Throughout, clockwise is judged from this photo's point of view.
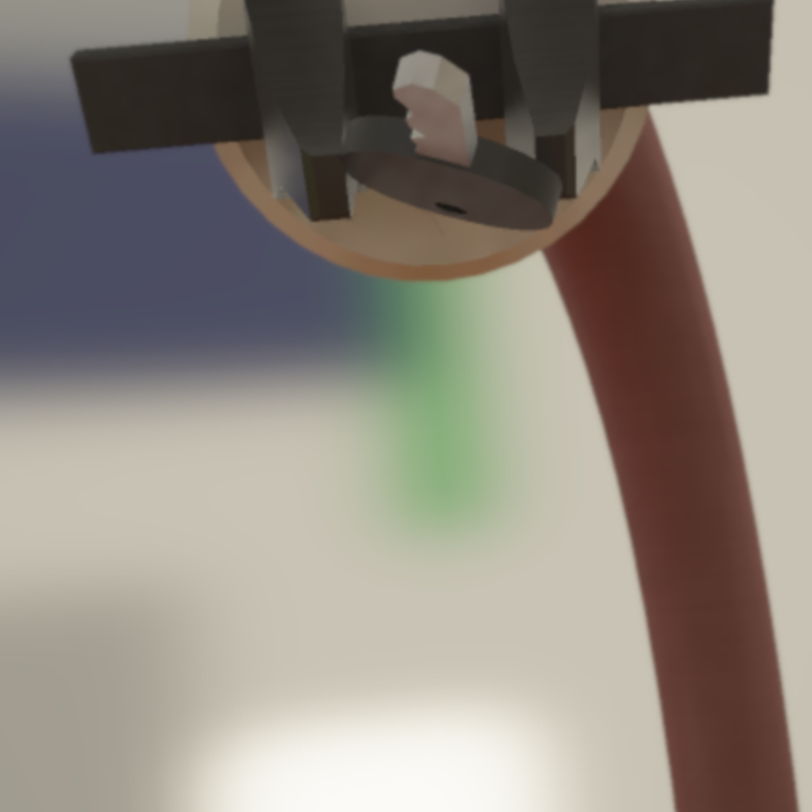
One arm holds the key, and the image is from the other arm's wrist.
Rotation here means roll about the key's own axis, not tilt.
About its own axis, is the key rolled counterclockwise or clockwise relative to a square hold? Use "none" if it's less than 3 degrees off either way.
Clockwise

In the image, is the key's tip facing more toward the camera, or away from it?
Toward

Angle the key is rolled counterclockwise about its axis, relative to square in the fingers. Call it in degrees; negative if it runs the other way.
-20
